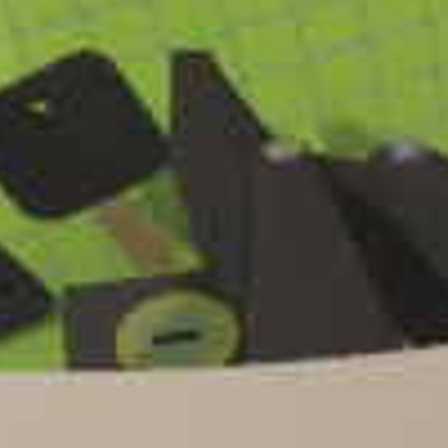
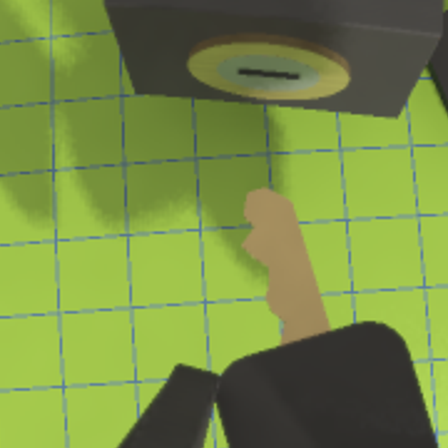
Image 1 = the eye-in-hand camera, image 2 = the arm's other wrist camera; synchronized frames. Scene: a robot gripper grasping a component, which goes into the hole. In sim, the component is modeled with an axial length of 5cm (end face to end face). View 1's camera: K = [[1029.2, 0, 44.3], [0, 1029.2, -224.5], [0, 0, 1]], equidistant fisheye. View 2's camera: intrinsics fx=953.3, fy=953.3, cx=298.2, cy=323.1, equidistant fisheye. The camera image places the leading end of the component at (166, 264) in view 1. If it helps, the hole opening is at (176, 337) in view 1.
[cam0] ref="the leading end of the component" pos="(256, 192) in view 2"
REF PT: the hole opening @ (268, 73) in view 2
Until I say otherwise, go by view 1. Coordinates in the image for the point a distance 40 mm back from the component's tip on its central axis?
(53, 124)
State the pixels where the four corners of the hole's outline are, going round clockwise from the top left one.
(152, 335), (199, 328), (201, 339), (153, 346)
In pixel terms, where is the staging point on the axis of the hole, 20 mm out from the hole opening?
(167, 267)
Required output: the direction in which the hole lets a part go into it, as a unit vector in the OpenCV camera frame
[0.16, 0.94, 0.31]
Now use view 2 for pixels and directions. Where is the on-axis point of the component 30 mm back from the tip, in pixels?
(317, 395)
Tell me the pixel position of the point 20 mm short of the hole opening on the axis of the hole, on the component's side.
(254, 210)
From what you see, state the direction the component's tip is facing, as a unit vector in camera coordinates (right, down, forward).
[-0.29, -0.95, 0.09]
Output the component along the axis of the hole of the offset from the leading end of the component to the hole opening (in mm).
16 mm
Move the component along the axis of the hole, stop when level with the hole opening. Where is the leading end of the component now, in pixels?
(267, 83)
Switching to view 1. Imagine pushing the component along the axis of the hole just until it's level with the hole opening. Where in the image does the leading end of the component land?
(174, 321)
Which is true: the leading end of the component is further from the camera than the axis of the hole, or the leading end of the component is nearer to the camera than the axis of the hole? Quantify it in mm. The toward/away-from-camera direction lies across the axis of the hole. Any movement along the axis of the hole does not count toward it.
Further, 4 mm
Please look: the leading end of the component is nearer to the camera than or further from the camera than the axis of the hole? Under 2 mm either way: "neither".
Further
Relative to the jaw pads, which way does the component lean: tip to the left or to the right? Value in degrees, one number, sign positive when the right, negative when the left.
31
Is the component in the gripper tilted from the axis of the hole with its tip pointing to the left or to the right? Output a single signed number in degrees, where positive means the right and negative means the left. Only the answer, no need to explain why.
22
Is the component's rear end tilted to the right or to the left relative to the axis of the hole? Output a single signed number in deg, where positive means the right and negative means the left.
-22
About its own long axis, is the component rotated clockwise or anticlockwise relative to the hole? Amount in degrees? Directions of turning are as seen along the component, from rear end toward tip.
Unclear from this view: probably between 22° clockwise and 6° anticlockwise. A closer look or another angle would help.
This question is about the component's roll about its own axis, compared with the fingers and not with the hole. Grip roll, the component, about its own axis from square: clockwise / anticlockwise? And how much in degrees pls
Can't tell exactly from this view: somewhere between 22° clockwise and 7° anticlockwise. I'd look again from closer, or from another side.
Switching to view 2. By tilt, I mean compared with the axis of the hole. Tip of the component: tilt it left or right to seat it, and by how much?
Right by 22°
